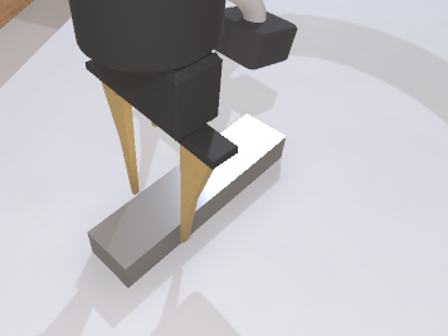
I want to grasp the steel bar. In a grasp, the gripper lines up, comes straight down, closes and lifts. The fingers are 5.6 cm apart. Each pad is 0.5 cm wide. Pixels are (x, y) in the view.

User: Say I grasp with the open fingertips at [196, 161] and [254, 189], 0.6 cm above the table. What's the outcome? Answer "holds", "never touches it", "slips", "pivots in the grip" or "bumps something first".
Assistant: pivots in the grip
